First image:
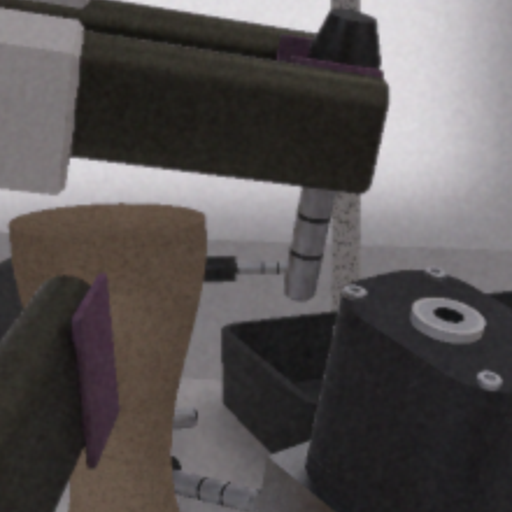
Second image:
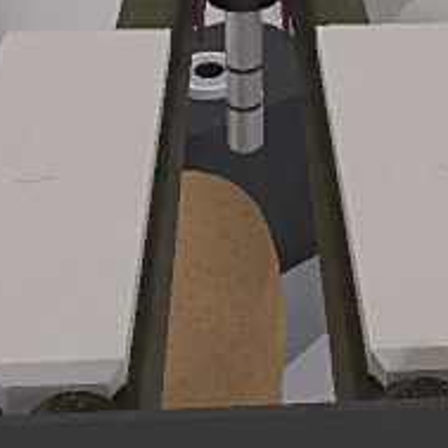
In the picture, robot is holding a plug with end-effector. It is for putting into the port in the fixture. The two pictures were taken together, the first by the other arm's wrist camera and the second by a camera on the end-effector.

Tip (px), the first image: (297, 296)
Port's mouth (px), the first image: (448, 315)
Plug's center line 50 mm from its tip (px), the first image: (348, 40)
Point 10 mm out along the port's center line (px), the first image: (460, 271)
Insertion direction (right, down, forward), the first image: [-0.21, 0.89, 0.39]
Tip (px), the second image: (245, 145)
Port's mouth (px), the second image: (209, 70)
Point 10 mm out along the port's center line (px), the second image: (207, 29)
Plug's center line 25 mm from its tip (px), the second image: (243, 21)
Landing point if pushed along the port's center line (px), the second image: (245, 167)
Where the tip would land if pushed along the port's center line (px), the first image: (293, 317)
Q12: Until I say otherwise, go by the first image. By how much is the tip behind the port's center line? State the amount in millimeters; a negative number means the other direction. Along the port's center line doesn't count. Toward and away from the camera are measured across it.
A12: -16
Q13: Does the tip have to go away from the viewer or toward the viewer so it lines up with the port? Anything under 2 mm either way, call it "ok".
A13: Away
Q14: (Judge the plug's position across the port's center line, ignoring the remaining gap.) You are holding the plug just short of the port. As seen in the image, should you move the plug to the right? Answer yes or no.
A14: Yes
